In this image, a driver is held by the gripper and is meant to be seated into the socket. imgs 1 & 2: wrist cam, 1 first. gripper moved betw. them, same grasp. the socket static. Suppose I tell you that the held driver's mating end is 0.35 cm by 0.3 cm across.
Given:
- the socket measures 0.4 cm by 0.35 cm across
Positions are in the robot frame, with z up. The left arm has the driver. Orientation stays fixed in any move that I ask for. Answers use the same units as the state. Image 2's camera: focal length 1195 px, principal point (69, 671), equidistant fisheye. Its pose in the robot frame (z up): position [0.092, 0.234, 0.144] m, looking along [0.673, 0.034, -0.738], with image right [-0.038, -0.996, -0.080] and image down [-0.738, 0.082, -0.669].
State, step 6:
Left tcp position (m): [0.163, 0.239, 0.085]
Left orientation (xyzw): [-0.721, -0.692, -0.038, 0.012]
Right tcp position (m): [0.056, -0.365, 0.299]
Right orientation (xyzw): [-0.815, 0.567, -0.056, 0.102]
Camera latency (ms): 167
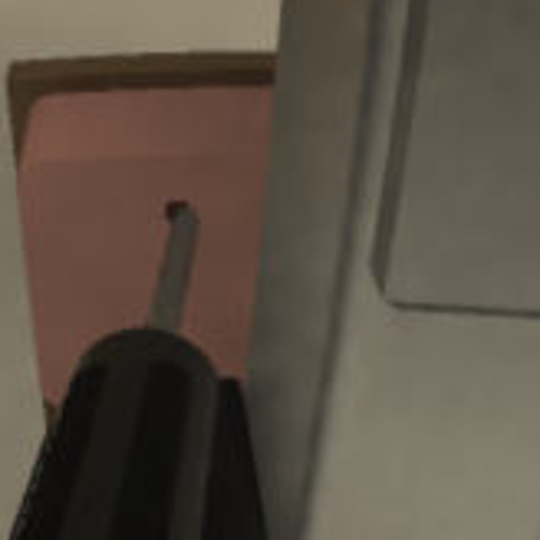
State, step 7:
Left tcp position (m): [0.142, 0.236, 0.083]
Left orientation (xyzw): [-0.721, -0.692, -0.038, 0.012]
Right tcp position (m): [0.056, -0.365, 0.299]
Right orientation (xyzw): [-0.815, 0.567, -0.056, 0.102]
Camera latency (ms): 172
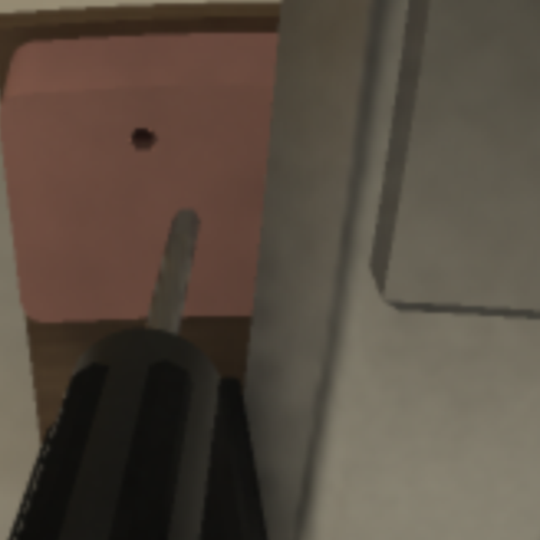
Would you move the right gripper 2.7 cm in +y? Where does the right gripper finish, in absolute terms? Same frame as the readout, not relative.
[0.056, -0.338, 0.299]

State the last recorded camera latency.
172 ms
